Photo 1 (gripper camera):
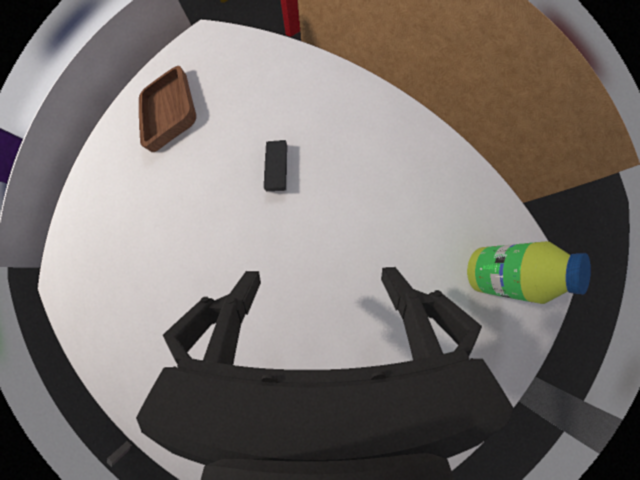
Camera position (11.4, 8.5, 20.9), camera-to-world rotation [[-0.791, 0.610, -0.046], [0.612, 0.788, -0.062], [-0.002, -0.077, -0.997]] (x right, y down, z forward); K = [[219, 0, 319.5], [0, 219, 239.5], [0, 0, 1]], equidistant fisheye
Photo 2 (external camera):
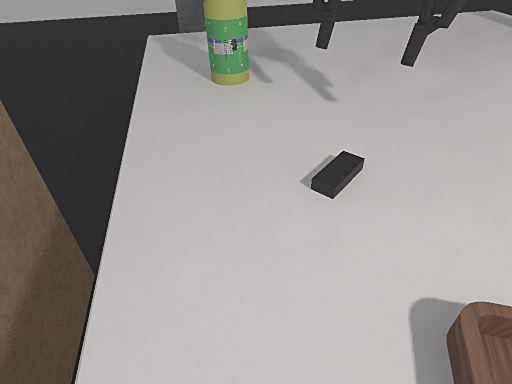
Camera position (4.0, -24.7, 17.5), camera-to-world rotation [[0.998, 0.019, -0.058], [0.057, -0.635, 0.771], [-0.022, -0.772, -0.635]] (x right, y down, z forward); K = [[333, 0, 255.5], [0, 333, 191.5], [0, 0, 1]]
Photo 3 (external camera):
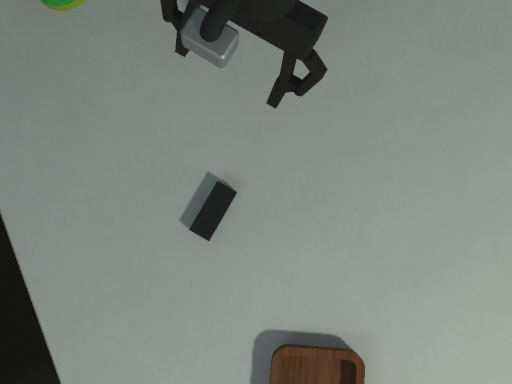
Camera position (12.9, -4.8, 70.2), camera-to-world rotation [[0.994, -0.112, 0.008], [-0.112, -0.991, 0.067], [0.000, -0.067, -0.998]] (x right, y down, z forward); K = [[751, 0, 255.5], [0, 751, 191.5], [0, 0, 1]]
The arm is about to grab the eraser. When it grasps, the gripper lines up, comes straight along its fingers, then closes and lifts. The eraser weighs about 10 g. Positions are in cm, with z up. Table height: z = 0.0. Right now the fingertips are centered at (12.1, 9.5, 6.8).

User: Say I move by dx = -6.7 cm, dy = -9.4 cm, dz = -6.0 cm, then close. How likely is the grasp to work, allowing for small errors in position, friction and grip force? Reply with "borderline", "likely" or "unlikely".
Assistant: unlikely

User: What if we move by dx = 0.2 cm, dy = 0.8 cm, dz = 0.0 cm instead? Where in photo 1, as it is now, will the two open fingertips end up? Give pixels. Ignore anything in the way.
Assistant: (265, 288) and (386, 284)

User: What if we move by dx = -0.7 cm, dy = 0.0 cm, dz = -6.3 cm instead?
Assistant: (284, 266) and (368, 264)

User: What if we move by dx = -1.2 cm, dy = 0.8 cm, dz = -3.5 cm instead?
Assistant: (288, 271) and (386, 268)
